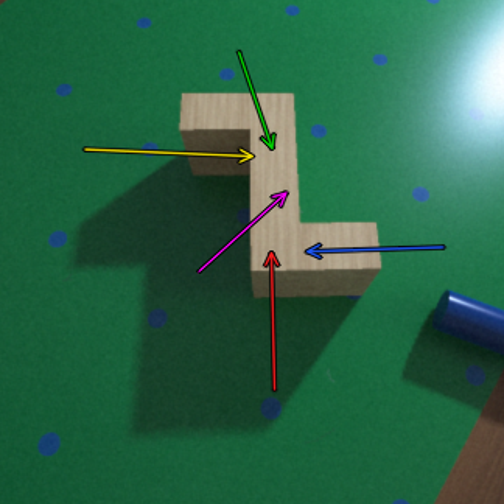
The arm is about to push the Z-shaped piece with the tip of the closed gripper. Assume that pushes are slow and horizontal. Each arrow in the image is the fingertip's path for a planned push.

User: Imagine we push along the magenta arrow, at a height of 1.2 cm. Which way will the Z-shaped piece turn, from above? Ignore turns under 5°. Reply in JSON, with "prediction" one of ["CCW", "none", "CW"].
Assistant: {"prediction": "CCW"}
